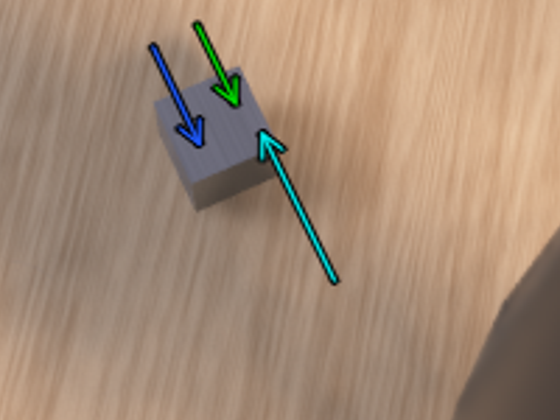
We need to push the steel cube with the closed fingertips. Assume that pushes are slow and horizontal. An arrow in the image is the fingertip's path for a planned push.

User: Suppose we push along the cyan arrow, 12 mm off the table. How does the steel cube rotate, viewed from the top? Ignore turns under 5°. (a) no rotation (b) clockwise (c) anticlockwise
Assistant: c
